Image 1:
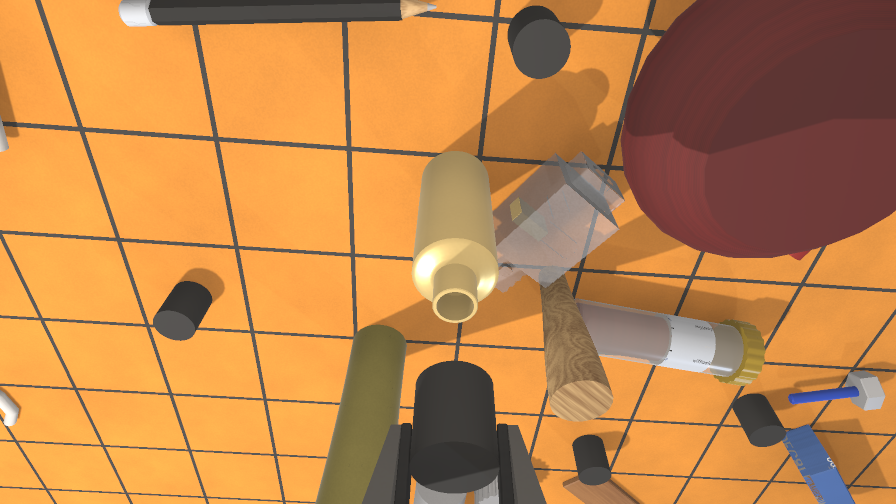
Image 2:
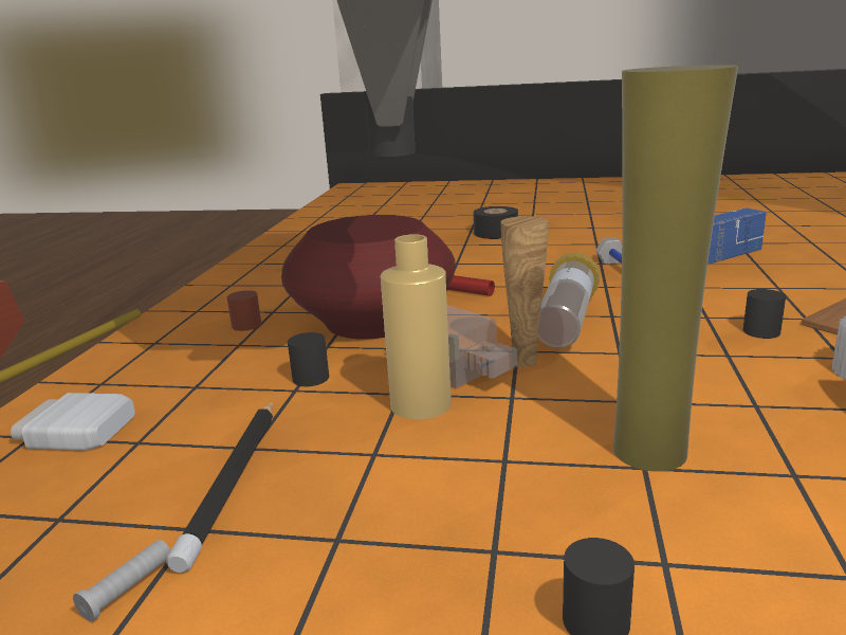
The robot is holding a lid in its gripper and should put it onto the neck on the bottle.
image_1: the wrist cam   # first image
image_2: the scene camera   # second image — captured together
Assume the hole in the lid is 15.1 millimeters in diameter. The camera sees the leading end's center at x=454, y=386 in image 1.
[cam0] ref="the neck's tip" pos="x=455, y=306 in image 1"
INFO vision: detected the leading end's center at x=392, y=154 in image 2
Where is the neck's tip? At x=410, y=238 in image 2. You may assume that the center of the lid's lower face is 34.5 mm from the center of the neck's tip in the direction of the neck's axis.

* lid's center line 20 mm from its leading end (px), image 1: x=454, y=463
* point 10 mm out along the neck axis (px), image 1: x=455, y=330
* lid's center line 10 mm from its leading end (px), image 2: x=390, y=128
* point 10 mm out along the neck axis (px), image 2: x=409, y=214
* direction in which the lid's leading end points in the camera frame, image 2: [0.05, 0.93, 0.36]
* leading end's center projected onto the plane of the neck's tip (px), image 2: x=398, y=238
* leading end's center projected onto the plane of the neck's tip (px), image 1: x=454, y=292
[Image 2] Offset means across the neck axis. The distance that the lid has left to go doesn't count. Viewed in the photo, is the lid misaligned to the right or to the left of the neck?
Left
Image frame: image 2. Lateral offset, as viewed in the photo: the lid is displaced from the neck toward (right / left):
Left
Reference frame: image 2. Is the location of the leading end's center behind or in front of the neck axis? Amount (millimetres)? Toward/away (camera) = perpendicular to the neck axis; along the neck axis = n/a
behind, 0.5 mm
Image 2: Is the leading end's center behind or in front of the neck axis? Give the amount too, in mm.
behind, 0.5 mm
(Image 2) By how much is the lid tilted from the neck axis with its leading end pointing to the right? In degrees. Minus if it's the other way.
0
